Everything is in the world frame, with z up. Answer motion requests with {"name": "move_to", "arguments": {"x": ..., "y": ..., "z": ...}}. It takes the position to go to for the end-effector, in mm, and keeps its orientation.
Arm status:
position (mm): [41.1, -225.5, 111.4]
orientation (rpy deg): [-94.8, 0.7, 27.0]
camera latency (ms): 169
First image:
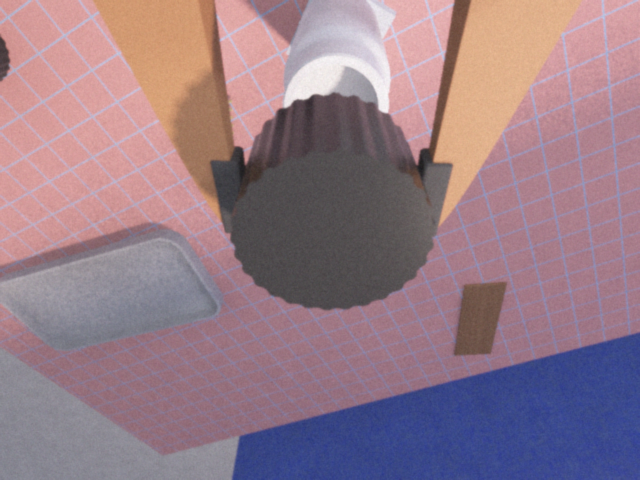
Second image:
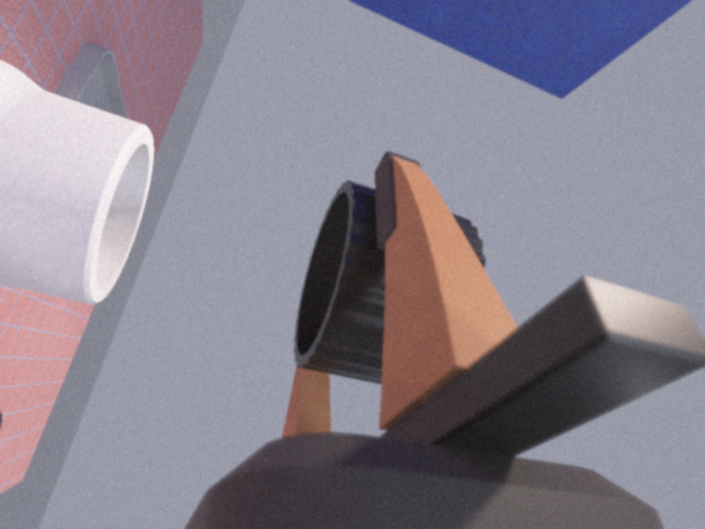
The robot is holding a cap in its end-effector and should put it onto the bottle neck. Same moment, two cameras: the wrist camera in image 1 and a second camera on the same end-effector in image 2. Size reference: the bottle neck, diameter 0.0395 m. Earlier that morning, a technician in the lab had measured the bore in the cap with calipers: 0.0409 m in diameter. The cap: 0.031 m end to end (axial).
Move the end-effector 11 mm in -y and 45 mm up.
{"name": "move_to", "arguments": {"x": 41.1, "y": -236.5, "z": 156.4}}
